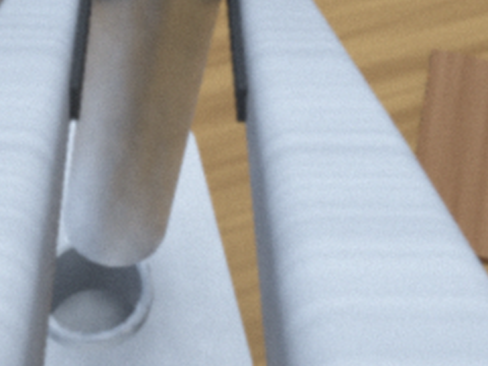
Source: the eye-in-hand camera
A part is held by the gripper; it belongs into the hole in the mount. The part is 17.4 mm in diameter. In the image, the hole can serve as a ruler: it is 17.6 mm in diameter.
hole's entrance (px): [92, 285]
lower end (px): [115, 219]
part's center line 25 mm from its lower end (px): [131, 132]
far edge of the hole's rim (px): [90, 240]
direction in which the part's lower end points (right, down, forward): [-0.13, 0.69, 0.71]
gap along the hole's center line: 20 mm
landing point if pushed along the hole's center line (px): [117, 278]

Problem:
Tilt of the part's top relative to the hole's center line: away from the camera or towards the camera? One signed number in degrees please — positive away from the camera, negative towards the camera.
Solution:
-1

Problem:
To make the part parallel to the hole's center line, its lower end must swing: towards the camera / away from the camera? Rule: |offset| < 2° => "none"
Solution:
none
